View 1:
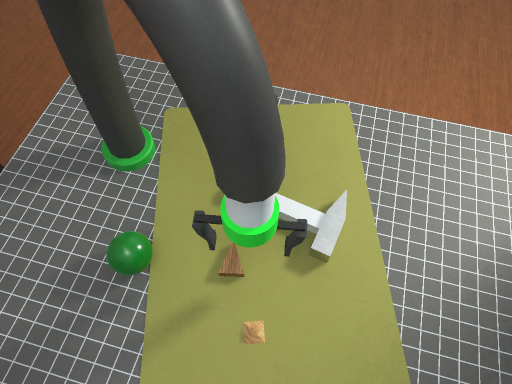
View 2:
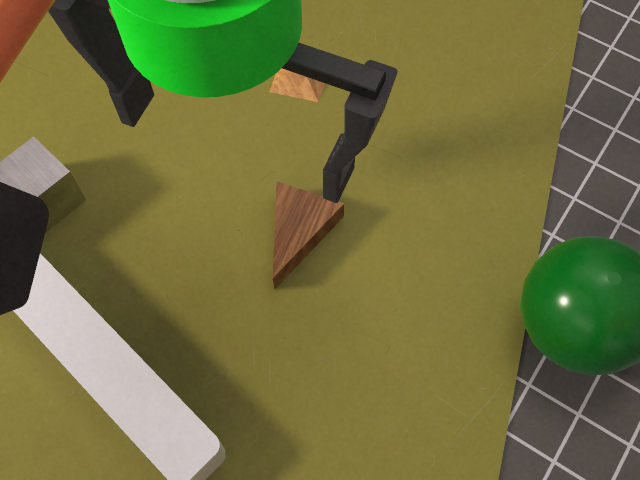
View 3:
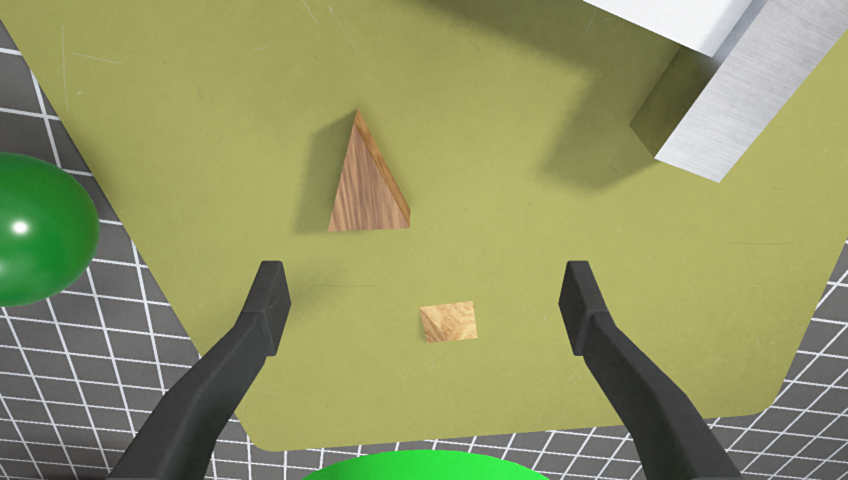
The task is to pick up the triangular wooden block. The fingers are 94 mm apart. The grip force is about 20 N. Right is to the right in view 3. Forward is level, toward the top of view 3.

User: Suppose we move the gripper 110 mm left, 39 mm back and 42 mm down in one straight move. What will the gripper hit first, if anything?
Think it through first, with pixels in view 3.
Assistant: Path of the gripper's tip: (424, 282) to (183, 285)
Height above the table: 77 mm to 34 mm
After 108 mm, a finger hits the ball at (76, 269).
Answer: The ball

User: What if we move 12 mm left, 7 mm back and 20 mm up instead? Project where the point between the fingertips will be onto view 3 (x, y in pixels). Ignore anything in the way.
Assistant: (387, 340)

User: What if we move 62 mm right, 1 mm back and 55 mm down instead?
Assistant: (568, 200)

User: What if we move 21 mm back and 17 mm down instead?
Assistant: (424, 295)

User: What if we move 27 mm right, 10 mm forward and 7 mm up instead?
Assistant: (508, 274)

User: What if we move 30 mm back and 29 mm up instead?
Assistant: (424, 407)

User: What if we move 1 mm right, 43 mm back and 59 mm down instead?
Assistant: (426, 269)

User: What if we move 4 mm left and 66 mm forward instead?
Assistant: (410, 94)

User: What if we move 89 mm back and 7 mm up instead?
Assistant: (424, 447)
